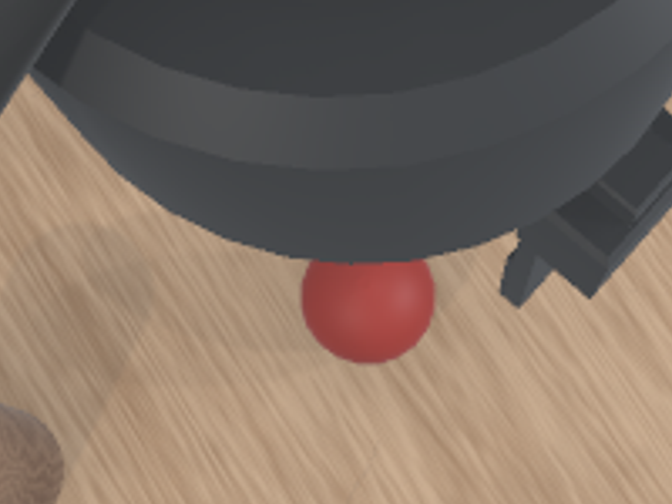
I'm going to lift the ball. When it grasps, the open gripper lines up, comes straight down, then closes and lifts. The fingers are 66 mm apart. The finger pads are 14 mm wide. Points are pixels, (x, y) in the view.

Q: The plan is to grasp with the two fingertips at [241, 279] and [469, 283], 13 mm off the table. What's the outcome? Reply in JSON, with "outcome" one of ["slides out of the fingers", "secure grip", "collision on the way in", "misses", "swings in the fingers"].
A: {"outcome": "secure grip"}
